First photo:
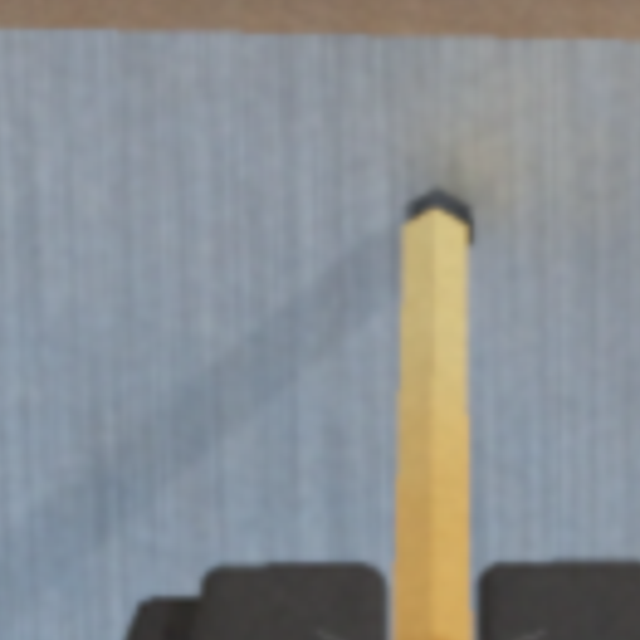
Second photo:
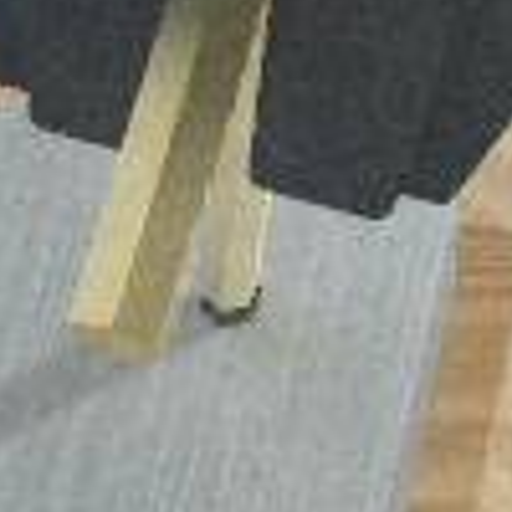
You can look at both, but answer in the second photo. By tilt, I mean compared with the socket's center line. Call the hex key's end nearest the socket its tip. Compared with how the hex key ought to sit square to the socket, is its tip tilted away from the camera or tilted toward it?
Away from the camera

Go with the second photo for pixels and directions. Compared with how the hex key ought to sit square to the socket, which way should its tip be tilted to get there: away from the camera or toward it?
Toward it

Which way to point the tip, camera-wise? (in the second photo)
Toward the camera.

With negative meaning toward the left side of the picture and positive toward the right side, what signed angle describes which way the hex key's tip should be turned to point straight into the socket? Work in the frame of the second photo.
+5°

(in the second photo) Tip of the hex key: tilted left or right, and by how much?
Left by 5°

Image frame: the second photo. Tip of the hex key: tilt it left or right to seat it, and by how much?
Right by 5°
